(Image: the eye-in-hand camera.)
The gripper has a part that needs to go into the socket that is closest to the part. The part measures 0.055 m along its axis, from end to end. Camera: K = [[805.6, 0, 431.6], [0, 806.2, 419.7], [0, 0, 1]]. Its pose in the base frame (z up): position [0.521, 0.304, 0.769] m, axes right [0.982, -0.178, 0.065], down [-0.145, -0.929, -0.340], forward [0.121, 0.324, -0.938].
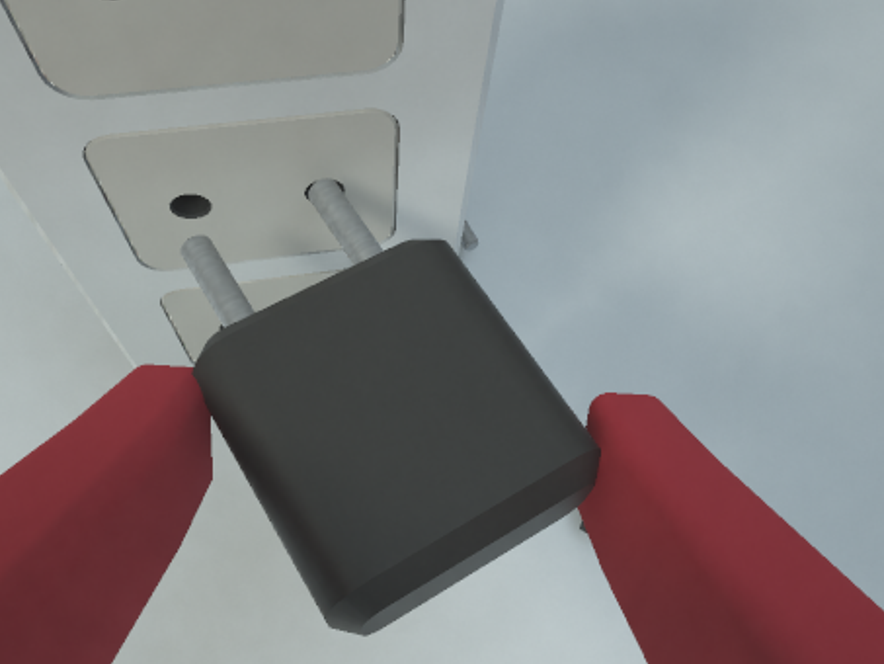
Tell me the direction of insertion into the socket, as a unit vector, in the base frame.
[0.00, 1.00, 0.00]
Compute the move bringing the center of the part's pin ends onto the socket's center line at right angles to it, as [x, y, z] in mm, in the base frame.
[0.0, 0.0, -3.9]
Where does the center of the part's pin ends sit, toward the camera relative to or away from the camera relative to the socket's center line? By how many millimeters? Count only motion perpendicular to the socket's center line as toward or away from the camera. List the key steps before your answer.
Leading end at [258, 215], socket at [258, 199]
Gap along the axis ≈ 5.4 mm
Pushed straight in, it lands at [254, 182]
Its miss has a component of 17.3 px toward the camera
Scale that way ≈ 4.39 px/mm
Offset = 17.3 / 4.39 = 3.9 mm
So: 3.9 mm toward
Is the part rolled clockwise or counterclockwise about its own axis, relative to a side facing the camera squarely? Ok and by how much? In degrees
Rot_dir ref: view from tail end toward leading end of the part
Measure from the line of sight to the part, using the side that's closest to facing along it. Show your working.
Across its leading end, its midline runs from [179, 250] to [333, 181]
Square to the camera, that would run from [186, 261] to [330, 170]
So it's rolled about 12° clockwise
So: 12° clockwise
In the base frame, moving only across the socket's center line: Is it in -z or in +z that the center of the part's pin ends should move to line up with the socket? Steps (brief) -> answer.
Move right ≈ 0.2 mm, along [1.00, 0.00, -0.06]
Move away from the camera ≈ 3.9 mm, along [-0.06, 0.00, -1.00]
z: 0.2 × -0.06 + 3.9 × -1.0 = -3.9 mm
So: -z
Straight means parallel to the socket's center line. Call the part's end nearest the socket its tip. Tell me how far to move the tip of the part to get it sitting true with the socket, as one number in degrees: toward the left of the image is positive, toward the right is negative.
-21°
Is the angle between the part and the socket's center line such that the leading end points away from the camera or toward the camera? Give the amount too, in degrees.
5° away
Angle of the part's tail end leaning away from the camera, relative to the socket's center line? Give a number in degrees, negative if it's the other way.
-5
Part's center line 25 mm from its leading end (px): [349, 356]
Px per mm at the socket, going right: 7.1
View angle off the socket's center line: 54°
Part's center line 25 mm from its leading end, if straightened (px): [280, 383]
